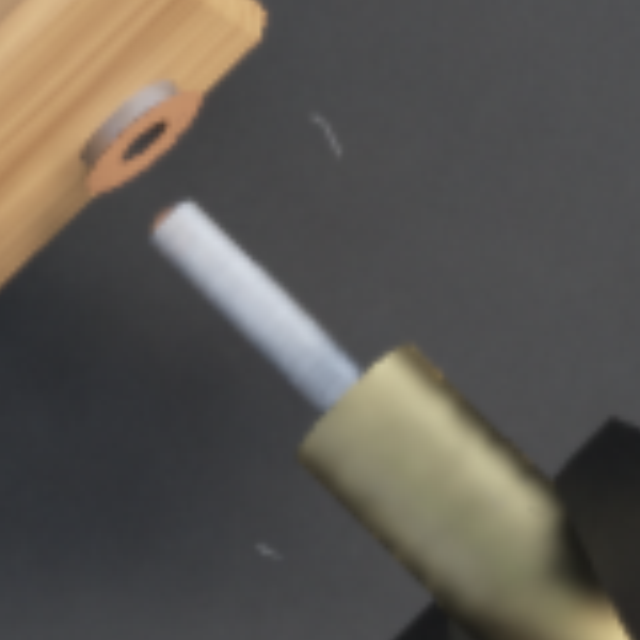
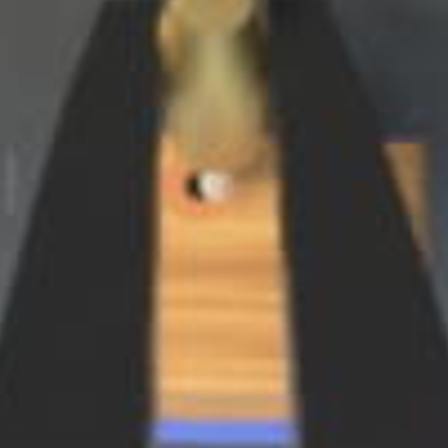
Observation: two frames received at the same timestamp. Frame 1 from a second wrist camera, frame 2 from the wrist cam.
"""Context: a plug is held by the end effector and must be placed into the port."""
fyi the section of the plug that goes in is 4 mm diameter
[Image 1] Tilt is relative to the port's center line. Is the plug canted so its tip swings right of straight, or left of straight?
Left
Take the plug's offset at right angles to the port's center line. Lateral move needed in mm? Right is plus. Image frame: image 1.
2.3 mm
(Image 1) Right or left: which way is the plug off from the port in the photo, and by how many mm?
Left, 2.3 mm
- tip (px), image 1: [166, 217]
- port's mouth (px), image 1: [144, 141]
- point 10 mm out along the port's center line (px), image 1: [237, 248]
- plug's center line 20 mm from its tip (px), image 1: [375, 423]
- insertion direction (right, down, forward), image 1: [-0.64, -0.75, 0.18]
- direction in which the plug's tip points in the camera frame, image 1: [-0.69, -0.69, 0.20]
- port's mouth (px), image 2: [200, 186]
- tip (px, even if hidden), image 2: [218, 187]
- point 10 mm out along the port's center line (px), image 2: [204, 155]
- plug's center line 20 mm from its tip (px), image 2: [216, 122]
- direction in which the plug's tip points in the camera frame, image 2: [-0.01, 0.48, 0.88]
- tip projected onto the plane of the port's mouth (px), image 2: [215, 203]
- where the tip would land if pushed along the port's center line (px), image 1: [113, 157]
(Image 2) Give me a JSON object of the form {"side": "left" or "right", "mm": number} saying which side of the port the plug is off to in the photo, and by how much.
{"side": "right", "mm": 2.3}
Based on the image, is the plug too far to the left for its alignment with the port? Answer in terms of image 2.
No
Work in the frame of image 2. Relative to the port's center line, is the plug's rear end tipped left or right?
left
